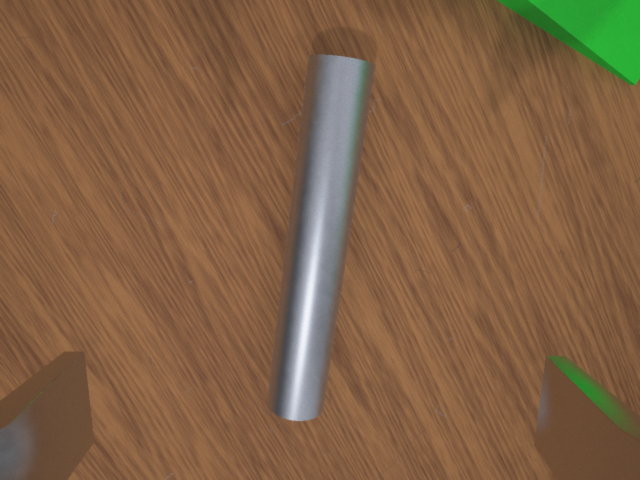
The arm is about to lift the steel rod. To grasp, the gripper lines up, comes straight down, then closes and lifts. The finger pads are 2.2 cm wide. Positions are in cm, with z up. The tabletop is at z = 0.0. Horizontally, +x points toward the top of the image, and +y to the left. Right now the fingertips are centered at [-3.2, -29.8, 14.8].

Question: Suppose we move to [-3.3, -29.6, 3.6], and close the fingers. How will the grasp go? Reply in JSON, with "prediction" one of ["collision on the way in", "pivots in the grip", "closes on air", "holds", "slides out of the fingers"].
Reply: {"prediction": "closes on air"}

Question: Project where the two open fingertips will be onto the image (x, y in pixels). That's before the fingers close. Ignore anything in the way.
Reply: [205, 259] and [421, 261]
